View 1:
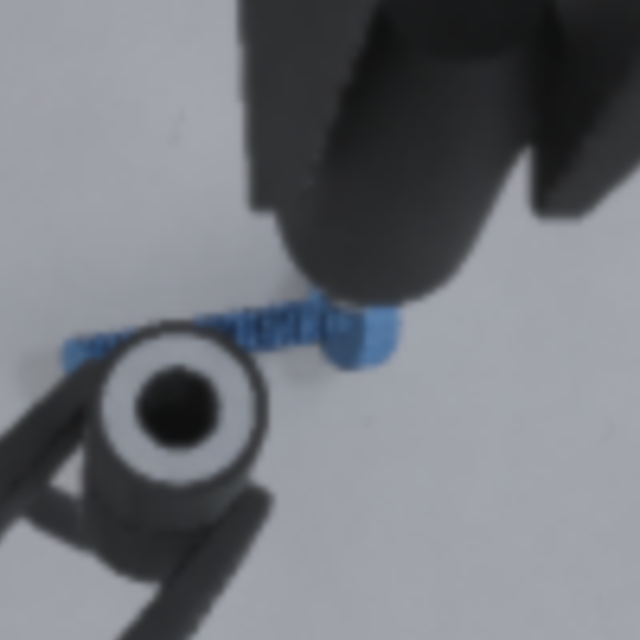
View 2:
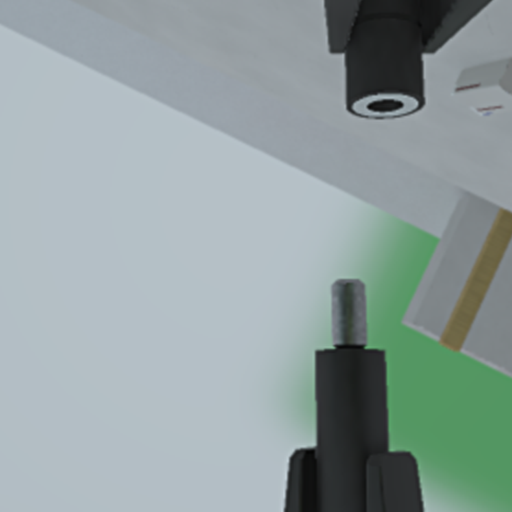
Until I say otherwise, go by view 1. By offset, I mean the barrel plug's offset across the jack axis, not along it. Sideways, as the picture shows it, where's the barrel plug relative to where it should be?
Too far right
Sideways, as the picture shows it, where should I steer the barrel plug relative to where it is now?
Further left
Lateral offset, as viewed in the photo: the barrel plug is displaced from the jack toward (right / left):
Right
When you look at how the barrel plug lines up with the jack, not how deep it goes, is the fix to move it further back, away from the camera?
No
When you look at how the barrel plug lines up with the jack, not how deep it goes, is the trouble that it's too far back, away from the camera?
Yes
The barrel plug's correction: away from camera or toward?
Toward the camera.
